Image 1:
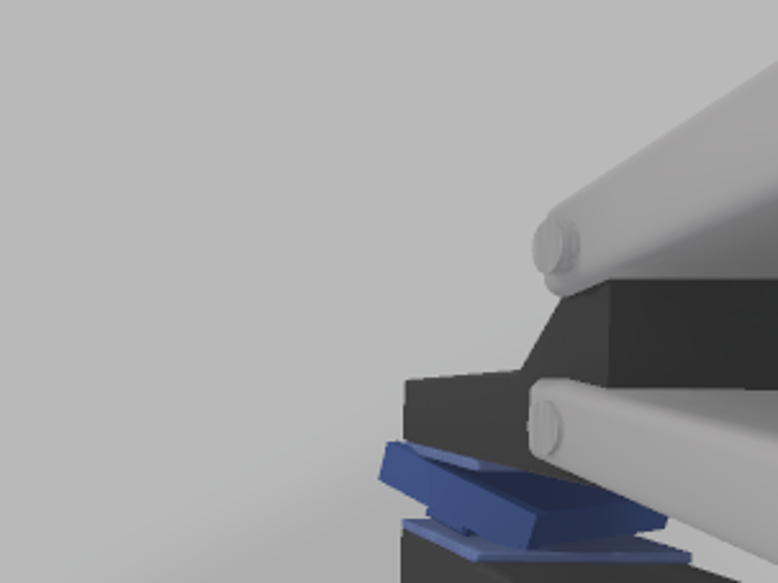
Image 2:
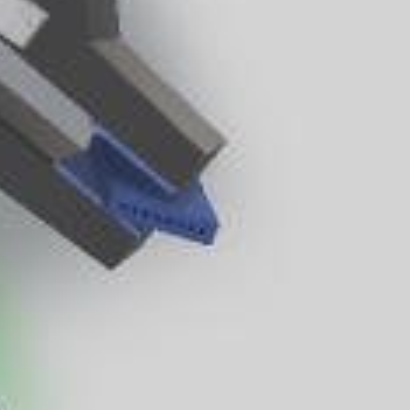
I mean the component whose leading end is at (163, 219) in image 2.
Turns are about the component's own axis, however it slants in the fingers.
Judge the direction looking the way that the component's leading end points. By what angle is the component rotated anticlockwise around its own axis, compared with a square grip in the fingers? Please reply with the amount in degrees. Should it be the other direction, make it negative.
-16
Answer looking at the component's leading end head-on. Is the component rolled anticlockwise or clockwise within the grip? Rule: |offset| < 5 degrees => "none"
Anticlockwise
